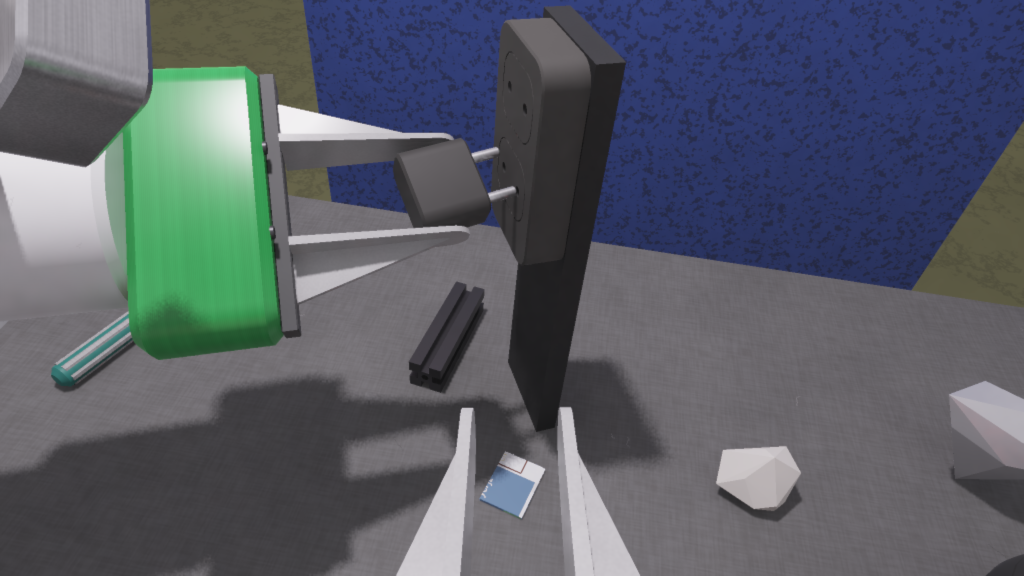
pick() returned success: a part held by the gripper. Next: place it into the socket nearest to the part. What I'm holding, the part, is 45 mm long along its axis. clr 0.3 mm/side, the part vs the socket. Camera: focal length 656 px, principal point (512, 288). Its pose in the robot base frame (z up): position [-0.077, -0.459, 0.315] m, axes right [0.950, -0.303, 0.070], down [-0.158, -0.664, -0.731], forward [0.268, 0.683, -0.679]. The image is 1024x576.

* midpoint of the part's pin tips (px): (506, 171)
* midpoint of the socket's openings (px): (510, 179)
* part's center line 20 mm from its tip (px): (463, 183)
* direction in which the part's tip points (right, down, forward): [0.89, -0.31, 0.33]
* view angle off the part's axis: 68°
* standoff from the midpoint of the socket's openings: 2.0 mm
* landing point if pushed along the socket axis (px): (510, 170)
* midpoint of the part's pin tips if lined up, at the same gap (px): (506, 179)

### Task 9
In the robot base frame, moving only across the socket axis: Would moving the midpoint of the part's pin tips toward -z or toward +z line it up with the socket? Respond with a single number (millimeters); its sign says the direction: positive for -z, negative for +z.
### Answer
4.1

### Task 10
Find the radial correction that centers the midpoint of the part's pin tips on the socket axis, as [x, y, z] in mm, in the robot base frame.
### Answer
[0.0, -0.4, -4.1]

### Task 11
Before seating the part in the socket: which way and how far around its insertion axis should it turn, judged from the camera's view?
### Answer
counterclockwise 31°

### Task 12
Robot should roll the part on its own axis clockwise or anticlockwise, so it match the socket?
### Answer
anticlockwise

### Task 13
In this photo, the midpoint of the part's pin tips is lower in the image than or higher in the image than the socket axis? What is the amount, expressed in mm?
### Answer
higher, 3.6 mm

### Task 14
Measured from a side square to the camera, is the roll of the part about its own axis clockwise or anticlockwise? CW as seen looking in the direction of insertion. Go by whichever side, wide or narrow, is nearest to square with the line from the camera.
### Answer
anticlockwise

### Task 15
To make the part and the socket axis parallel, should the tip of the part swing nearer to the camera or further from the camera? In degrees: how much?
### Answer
nearer, 5°

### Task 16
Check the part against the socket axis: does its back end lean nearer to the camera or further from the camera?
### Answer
nearer

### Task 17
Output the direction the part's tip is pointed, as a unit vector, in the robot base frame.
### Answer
[0.99, 0.15, 0.06]
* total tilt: 10°
